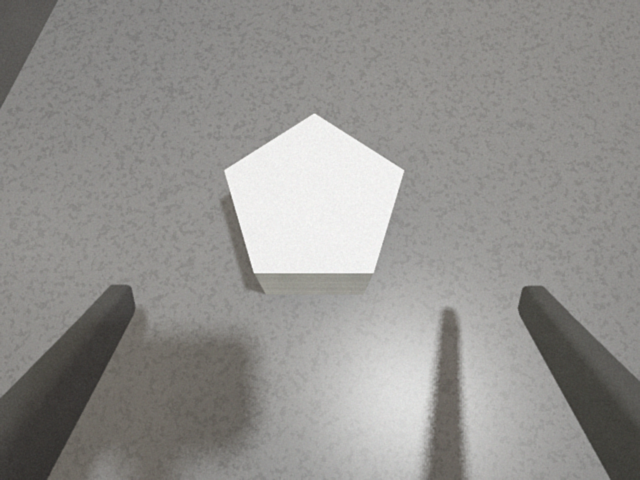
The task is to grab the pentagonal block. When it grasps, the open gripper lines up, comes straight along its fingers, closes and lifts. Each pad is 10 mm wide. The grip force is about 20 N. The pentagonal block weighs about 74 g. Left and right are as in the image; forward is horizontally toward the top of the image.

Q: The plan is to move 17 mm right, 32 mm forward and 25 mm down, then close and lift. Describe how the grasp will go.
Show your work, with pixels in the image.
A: Open fingertips: (219, 219) and (527, 220)
Their height above the table: 26 mm
Way in: clear.
The fingers overlap it by 16 mm from their tips.
Width at the pads: 50 mm
Once gripped, the pads press on it about 20° from head-on.
Weight: about 74 g
Center of mass: (314, 215)
The pads can hold that.
Answer: It's held firmly, and lifts cleanly.
